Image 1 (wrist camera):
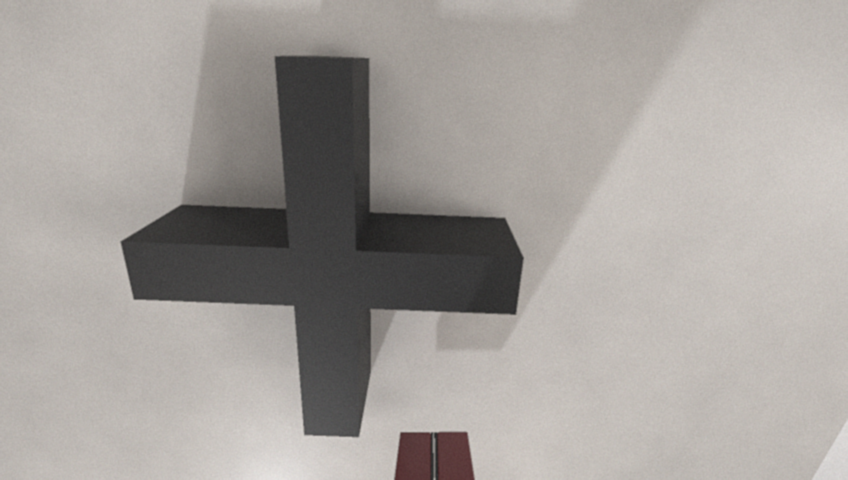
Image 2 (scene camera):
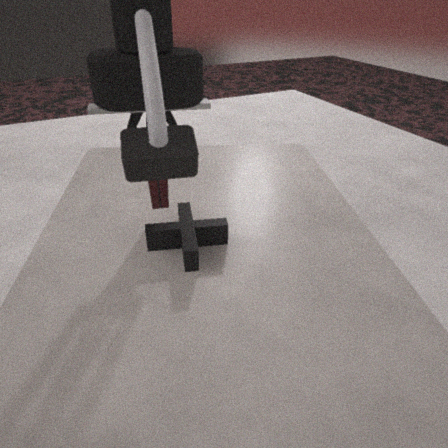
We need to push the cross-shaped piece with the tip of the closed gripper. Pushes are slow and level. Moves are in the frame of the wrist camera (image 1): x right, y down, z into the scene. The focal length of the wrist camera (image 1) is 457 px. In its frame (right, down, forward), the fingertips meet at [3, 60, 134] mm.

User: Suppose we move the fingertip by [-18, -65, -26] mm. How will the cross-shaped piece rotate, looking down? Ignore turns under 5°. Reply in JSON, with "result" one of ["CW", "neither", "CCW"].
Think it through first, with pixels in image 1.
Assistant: The push goes from [433, 444] to [360, 219].
In image 1, it goes mostly up.
The center of mass is at [335, 255]. Projected to the push's height, it's at [333, 259].
The push's line passes right of the center of mass.
Pushing up, right of the center of mass, turns it counterclockwise.
Answer: {"result": "CCW"}

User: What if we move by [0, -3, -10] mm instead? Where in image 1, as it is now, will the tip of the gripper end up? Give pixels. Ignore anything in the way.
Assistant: [434, 451]
